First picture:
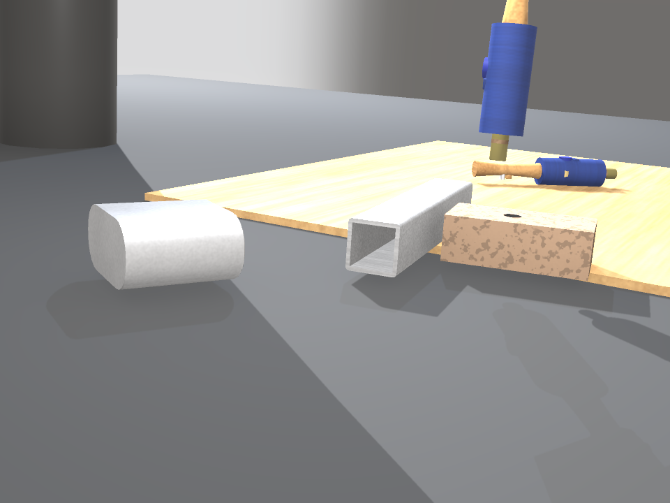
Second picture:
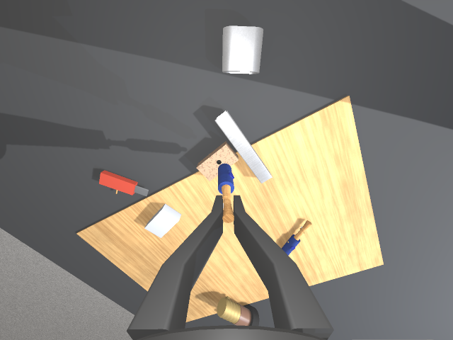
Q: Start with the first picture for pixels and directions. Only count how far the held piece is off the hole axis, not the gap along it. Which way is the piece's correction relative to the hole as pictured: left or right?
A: Right
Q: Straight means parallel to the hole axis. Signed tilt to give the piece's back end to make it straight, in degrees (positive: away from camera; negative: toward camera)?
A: -5°
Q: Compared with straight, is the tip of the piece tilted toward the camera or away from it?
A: The tip is tilted 5° toward the camera.
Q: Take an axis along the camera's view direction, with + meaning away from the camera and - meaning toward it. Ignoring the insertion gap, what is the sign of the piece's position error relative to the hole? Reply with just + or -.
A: +
